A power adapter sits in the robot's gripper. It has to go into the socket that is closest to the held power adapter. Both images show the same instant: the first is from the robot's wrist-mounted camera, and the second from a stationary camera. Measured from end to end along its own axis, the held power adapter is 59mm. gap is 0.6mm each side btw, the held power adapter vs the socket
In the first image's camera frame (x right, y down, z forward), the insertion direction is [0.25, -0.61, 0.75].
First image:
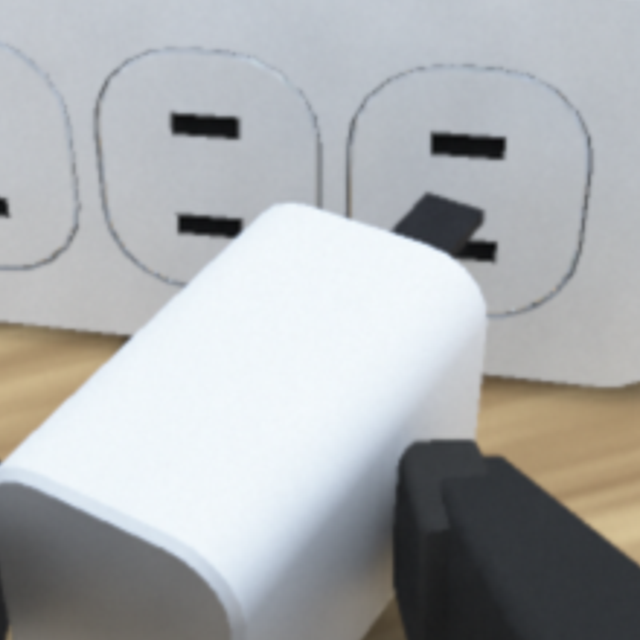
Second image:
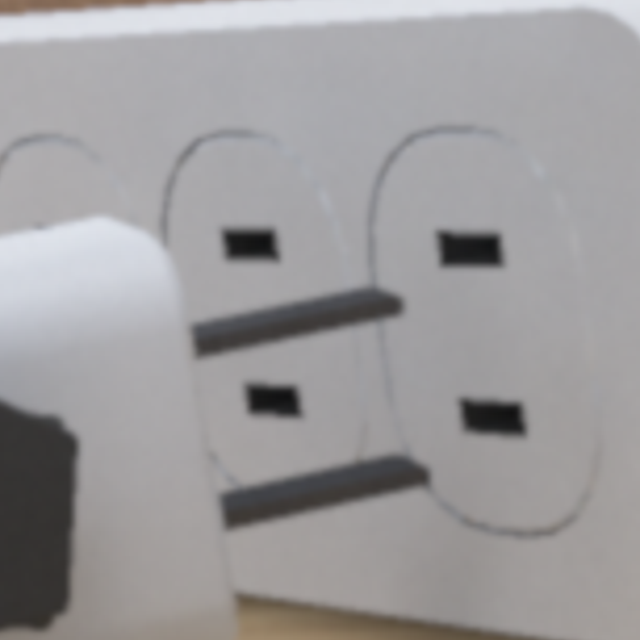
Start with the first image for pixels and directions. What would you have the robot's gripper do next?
Swing the power adapter's rear end 20 degrees right and 3 degrees towards the camera, pivoting on its tip. Move the power adapter 2.2 mm towards the camera. Then slide it straight in.
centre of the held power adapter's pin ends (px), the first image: (452, 256)
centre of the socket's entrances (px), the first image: (464, 198)
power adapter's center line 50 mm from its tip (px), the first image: (176, 577)
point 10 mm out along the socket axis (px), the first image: (453, 253)
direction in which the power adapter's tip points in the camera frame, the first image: [0.56, -0.56, 0.61]
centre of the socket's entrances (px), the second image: (481, 334)
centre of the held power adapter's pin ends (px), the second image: (404, 384)
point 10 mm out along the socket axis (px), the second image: (376, 361)
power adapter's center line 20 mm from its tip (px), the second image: (144, 441)
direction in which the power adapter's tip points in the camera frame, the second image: [0.95, -0.21, 0.23]
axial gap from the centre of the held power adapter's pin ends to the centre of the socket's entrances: 7.5 mm
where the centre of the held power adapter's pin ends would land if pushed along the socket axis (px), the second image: (482, 362)
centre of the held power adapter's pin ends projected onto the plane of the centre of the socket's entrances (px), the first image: (460, 216)
